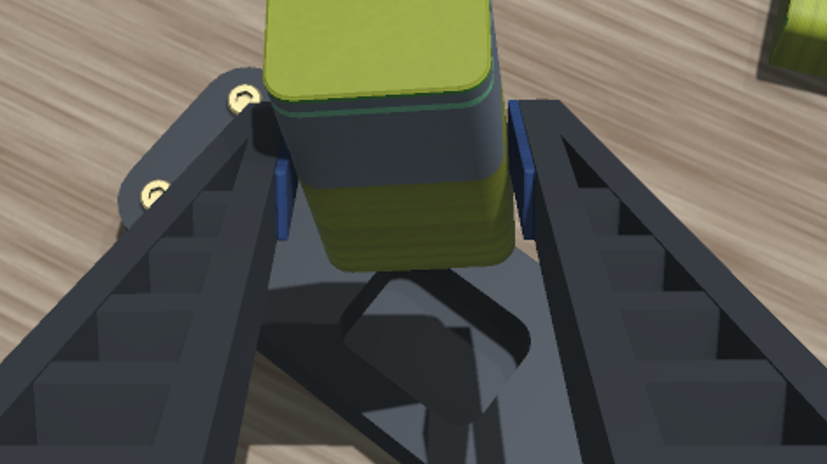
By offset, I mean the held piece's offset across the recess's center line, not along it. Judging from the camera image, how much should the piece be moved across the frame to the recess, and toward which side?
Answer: 2 mm toward the right

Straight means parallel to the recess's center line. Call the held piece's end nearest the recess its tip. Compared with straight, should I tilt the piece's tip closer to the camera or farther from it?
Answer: Farther from the camera.

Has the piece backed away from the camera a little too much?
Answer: Yes

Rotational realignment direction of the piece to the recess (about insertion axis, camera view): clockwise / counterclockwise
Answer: clockwise

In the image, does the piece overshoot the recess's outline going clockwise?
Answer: No.

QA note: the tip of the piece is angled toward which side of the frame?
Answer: Right

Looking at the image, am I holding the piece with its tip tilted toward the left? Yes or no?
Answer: No

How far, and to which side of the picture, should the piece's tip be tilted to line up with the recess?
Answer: 6.4° to the left
